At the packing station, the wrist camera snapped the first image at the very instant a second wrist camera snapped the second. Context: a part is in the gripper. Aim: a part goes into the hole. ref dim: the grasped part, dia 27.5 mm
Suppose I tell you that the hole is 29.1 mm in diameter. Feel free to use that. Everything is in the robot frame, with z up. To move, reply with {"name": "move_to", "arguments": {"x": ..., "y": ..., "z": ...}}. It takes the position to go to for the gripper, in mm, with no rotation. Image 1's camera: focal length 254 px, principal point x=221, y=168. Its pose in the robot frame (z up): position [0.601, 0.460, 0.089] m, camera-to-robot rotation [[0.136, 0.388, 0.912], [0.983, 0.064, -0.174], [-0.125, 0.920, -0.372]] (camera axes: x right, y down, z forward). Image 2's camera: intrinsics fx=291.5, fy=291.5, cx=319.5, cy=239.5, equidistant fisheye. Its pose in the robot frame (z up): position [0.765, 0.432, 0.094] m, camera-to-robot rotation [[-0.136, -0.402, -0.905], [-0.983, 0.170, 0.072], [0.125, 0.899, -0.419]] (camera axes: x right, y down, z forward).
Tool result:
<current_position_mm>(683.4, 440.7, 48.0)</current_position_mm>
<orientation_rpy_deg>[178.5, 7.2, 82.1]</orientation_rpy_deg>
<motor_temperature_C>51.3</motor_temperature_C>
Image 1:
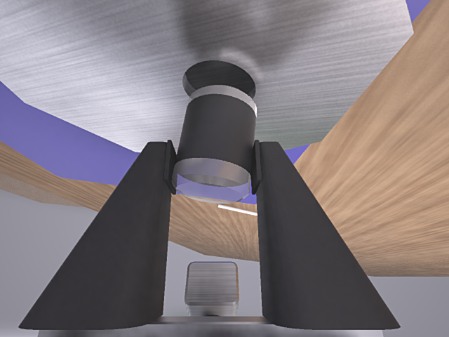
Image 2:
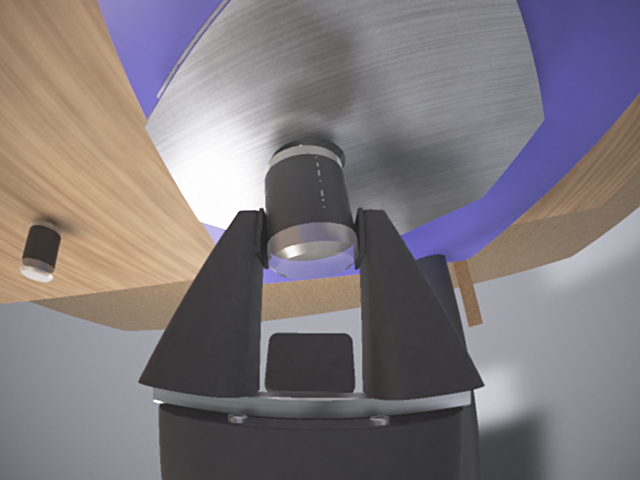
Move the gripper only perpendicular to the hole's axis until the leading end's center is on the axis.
{"name": "move_to", "arguments": {"x": 679.1, "y": 439.2, "z": 48.0}}
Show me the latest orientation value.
[178.5, 7.2, 82.1]
